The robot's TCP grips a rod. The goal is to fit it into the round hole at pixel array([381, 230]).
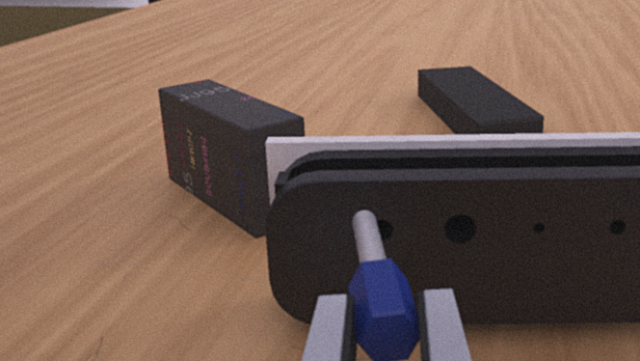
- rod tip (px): (364, 221)
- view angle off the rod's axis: 25.8°
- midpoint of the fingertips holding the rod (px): (386, 314)
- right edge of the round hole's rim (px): (393, 230)
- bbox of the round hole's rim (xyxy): [370, 219, 393, 240]
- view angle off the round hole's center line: 27.0°
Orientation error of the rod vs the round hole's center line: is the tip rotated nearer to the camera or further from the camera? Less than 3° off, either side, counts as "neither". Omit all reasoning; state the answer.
neither
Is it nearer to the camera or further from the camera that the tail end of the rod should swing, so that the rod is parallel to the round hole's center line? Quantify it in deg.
further, 1.3°
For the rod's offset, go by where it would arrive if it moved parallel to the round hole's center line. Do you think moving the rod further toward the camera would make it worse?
Yes
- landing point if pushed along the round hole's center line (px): (365, 200)
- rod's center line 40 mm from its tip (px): (385, 318)
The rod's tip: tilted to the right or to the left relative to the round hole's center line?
left
